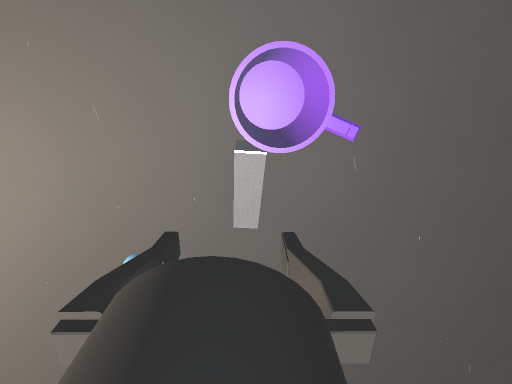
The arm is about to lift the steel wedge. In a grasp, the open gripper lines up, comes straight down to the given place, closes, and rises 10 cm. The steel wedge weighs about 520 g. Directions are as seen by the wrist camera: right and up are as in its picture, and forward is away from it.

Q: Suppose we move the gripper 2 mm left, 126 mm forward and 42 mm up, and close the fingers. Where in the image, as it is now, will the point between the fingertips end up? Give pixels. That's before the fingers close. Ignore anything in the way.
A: [239, 177]

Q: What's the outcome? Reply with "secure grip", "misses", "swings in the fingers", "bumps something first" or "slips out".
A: secure grip

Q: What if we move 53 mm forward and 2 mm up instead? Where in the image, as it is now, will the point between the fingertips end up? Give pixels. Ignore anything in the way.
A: [236, 227]

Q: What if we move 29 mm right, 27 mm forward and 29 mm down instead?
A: [278, 281]

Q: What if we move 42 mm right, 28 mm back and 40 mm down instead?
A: [319, 345]

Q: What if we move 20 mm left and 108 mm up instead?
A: [193, 45]
